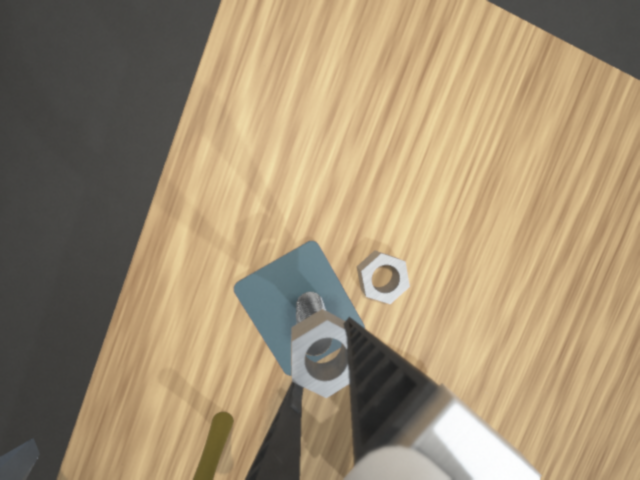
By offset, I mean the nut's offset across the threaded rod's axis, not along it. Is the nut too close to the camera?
No.

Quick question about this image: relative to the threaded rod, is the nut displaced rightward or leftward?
It's displaced rightward.

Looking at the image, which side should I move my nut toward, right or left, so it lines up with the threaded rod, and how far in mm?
Left, 4.0 mm

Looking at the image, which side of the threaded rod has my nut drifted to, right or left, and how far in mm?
Right, 4.0 mm
